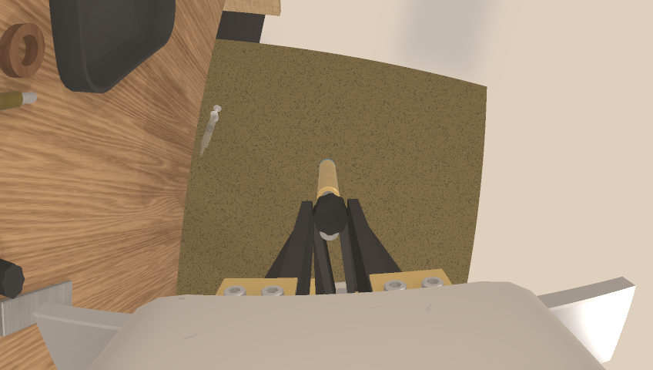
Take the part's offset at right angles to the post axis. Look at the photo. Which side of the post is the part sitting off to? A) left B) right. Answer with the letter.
B
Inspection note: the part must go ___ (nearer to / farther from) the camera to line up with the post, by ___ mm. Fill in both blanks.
Farther from, 11.4 mm
